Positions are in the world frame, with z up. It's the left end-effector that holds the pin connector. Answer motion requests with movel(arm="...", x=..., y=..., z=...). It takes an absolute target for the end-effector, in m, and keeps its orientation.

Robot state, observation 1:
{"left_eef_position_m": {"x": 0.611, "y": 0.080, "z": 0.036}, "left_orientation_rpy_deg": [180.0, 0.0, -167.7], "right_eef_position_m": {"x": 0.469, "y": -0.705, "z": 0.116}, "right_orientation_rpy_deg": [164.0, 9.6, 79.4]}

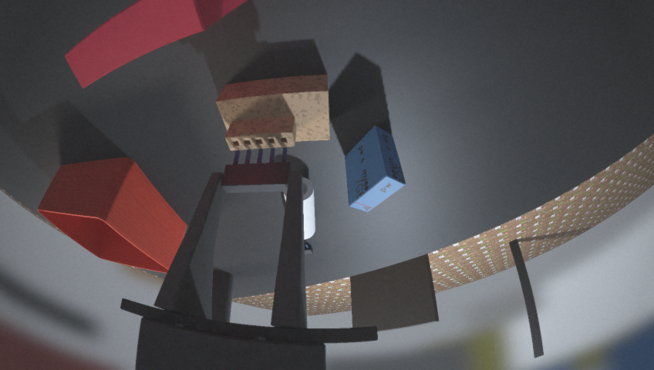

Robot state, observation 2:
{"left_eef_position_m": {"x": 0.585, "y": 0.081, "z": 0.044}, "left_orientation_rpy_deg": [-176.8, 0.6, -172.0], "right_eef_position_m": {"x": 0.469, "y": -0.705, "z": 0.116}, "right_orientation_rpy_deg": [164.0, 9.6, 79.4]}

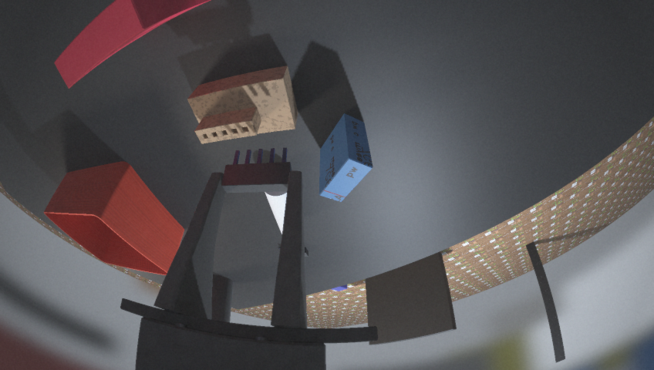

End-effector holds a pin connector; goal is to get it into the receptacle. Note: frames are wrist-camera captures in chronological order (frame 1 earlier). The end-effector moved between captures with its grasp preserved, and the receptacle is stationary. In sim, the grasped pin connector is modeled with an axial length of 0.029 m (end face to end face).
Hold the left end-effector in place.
movel(arm="left", x=0.585, y=0.081, z=0.044)
